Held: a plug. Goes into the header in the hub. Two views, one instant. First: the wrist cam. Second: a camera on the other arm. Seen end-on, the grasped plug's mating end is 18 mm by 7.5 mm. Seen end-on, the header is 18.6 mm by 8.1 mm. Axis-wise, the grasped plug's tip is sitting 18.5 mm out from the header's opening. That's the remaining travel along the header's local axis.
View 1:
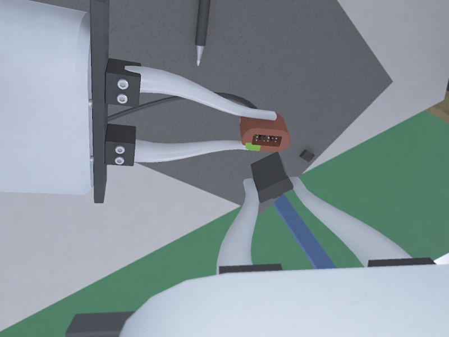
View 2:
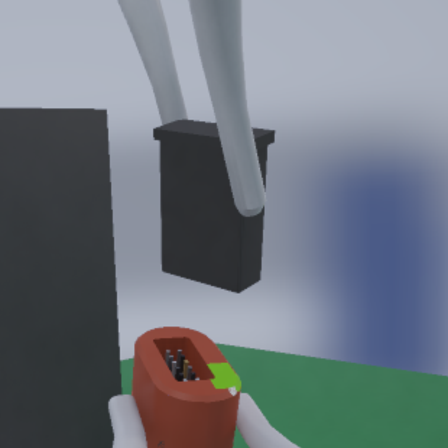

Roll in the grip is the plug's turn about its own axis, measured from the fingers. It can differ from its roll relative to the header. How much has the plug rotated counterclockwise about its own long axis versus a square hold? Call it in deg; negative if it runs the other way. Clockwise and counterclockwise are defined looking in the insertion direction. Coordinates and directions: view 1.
28
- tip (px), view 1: [266, 162]
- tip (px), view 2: [209, 276]
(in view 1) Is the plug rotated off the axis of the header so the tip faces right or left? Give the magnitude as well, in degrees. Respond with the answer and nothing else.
1° left
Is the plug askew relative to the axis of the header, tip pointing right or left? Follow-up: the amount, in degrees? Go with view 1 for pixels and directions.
1° left
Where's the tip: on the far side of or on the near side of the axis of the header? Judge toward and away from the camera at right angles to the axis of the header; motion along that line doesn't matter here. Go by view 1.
far side
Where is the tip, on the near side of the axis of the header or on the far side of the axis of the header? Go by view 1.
far side
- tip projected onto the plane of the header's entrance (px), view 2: [200, 362]
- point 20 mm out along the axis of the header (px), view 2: [191, 265]
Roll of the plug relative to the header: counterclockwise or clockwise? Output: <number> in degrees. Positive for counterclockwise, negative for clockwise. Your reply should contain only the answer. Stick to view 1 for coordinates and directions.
36
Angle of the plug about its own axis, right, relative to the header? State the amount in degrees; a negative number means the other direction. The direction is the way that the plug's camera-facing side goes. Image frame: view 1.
-36
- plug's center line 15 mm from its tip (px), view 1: [270, 176]
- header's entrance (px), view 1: [266, 140]
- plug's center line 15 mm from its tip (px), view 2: [211, 199]
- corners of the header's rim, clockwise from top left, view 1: [253, 134], [282, 136], [279, 146], [251, 144]
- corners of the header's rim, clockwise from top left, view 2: [152, 338], [188, 336], [216, 379], [176, 381]
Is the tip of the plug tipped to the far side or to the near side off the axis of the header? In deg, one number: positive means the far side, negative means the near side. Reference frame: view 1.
5
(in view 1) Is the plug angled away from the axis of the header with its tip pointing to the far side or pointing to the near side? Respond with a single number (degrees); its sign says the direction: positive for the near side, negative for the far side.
-5
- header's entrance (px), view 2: [182, 358]
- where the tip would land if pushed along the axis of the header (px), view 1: [262, 144]
